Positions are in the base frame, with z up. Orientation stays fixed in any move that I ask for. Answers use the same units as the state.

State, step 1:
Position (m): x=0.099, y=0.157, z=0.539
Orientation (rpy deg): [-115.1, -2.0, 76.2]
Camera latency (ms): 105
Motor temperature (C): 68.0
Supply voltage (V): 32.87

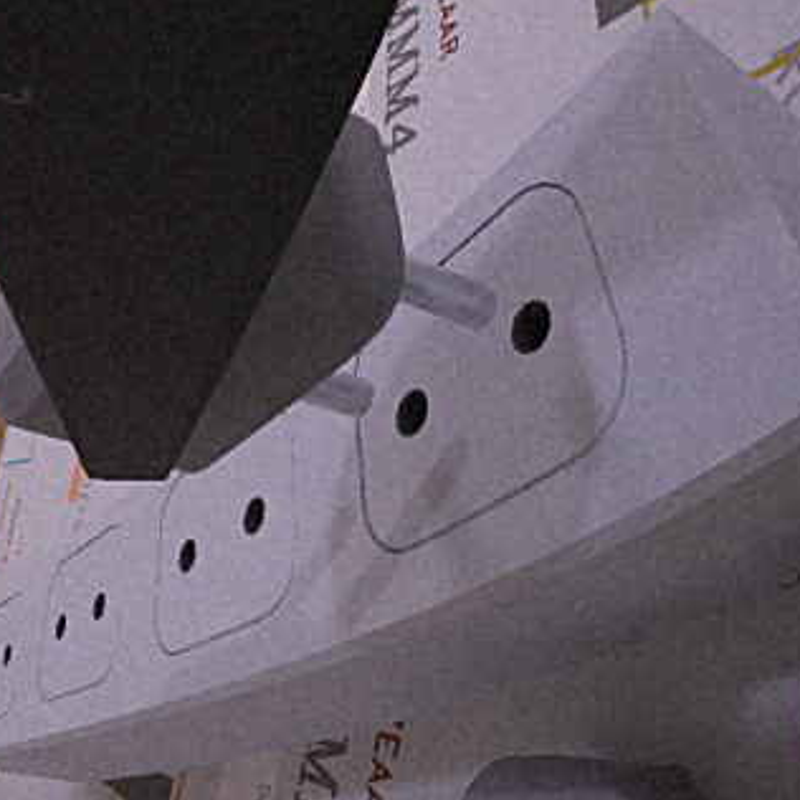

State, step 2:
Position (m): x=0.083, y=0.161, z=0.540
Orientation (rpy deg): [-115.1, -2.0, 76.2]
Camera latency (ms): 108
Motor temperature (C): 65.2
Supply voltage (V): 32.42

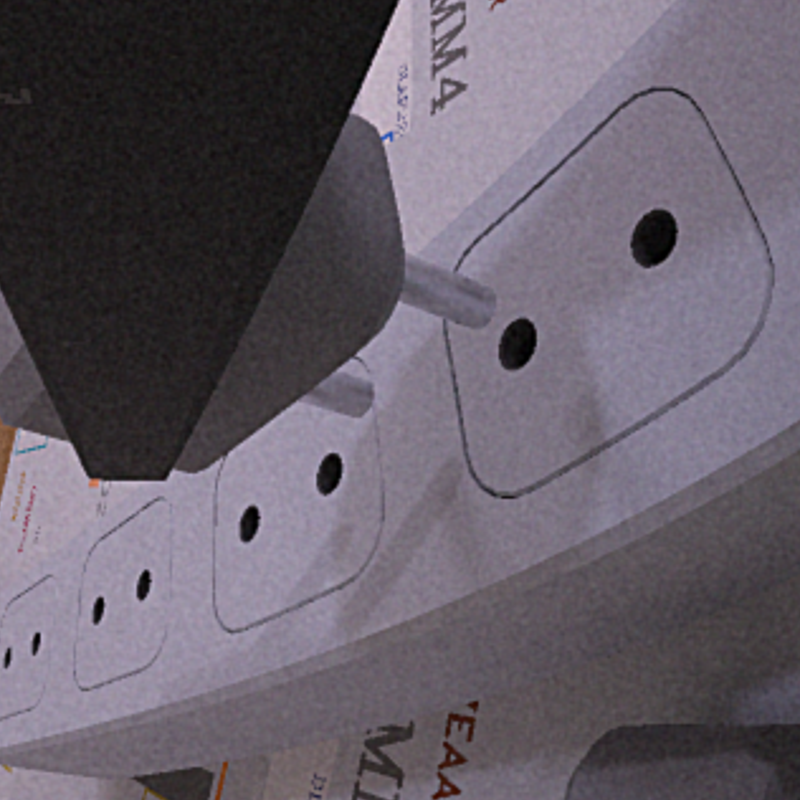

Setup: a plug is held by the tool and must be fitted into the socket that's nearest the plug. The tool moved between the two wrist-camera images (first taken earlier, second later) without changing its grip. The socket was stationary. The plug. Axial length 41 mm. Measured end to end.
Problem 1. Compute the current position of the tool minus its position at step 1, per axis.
x=-0.016, y=0.004, z=0.001
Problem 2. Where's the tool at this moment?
x=0.083, y=0.161, z=0.540
